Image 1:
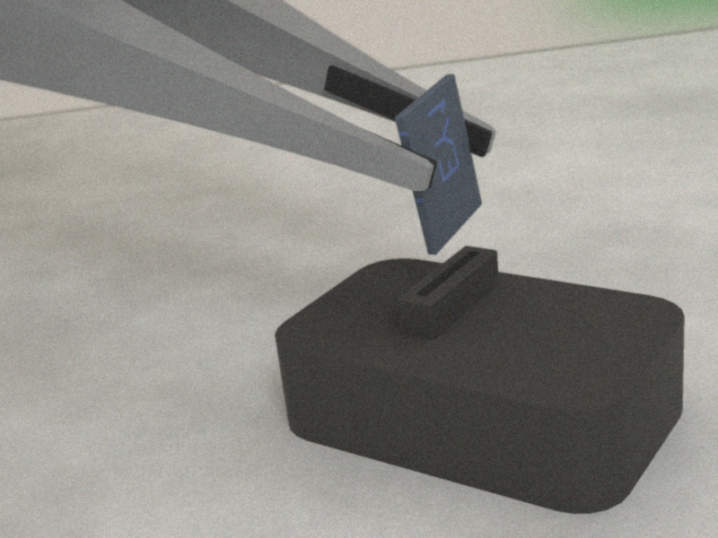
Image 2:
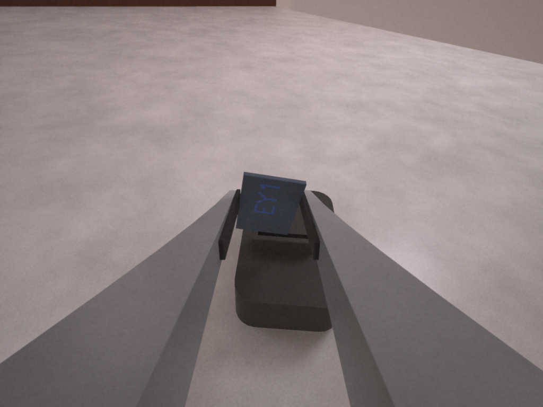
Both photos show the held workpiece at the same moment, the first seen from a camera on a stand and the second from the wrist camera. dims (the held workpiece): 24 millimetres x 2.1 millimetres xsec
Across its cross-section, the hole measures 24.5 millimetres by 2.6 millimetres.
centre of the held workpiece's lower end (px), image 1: [456, 229]
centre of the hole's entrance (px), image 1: [448, 272]
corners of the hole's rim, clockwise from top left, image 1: [414, 294], [470, 251], [480, 252], [425, 296]
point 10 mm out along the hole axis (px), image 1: [445, 229]
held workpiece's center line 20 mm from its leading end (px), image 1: [437, 146]
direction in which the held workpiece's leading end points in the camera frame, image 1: [0.24, 0.87, 0.44]
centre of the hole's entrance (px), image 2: [283, 235]
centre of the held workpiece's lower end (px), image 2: [261, 230]
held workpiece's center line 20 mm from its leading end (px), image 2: [269, 200]
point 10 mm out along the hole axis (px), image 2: [285, 220]
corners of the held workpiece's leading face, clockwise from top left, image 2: [236, 225], [287, 231], [287, 235], [235, 228]
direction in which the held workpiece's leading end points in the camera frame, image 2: [-0.18, 0.68, 0.71]
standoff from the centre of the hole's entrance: 5.8 mm
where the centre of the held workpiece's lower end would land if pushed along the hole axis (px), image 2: [261, 238]
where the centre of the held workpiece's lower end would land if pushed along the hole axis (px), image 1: [457, 253]
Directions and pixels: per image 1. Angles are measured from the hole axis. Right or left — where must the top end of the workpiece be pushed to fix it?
It must be pushed to the right.
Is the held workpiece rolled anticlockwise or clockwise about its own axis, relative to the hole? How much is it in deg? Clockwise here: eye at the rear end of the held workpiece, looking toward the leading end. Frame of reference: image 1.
2 degrees anticlockwise
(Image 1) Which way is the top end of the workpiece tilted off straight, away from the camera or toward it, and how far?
Toward the camera, 4 degrees
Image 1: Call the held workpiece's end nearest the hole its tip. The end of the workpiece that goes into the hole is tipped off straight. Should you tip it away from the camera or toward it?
toward
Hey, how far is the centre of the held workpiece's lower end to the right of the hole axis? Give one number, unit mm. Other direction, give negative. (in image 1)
2.3
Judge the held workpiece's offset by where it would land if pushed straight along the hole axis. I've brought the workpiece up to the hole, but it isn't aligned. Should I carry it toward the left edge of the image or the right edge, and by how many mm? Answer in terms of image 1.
The left edge, 2.3 mm
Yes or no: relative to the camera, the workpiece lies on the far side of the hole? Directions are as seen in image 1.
Yes
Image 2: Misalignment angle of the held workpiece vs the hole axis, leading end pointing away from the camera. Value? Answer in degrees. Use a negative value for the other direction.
5
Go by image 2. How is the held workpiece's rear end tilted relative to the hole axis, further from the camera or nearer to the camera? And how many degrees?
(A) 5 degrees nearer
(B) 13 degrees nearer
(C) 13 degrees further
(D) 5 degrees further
A
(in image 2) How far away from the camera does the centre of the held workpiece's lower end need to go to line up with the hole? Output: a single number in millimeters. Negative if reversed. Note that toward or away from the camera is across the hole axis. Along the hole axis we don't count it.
3.7
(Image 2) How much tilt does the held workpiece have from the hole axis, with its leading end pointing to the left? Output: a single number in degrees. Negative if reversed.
7
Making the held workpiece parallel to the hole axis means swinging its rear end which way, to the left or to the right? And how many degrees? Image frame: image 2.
7 degrees left
